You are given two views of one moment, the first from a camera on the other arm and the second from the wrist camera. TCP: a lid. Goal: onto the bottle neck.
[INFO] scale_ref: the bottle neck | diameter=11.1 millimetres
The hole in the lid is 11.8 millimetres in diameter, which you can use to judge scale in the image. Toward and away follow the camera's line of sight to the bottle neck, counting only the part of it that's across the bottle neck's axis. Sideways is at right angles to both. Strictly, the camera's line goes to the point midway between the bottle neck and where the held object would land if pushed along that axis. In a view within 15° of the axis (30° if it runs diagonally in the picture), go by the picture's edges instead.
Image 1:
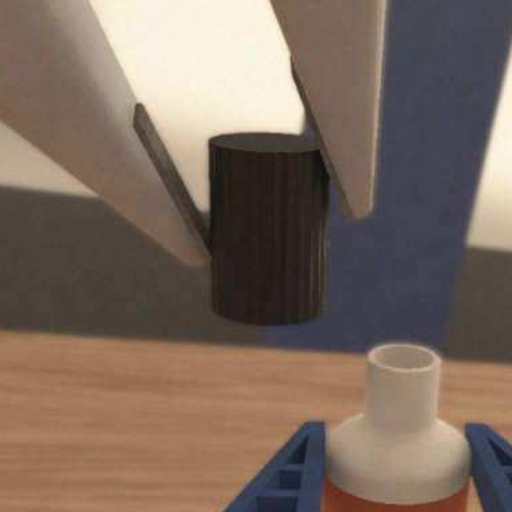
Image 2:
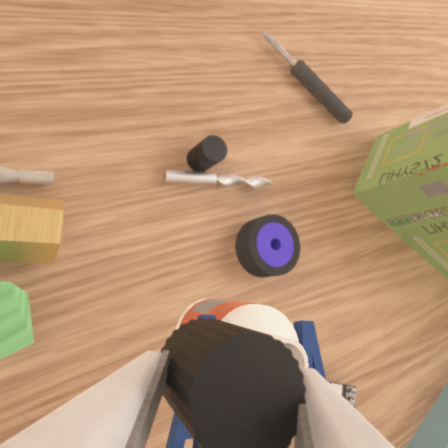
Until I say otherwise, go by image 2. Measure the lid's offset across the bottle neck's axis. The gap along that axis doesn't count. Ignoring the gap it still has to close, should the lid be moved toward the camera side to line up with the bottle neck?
No

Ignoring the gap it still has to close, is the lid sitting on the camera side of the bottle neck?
Yes
